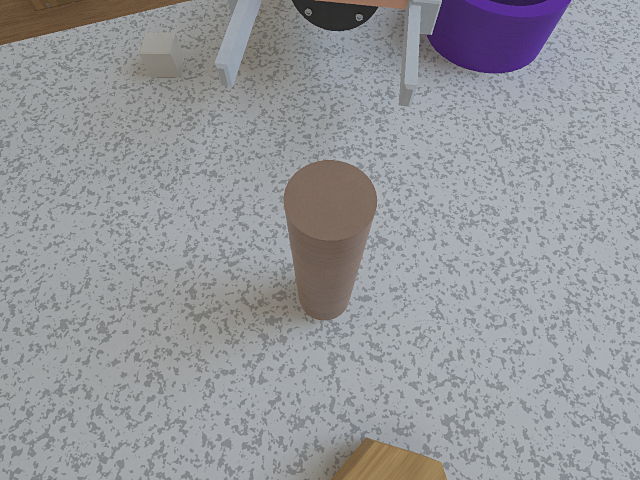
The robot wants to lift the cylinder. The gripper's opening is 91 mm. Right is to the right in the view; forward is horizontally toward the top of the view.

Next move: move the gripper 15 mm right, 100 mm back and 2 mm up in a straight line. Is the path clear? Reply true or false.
true
